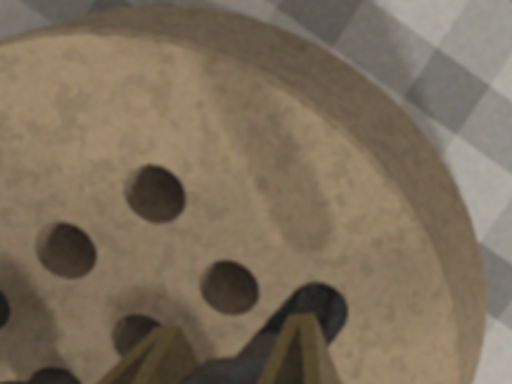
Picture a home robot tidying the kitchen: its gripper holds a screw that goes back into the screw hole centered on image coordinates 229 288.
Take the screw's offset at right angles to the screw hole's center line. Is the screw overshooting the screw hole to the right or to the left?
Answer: right
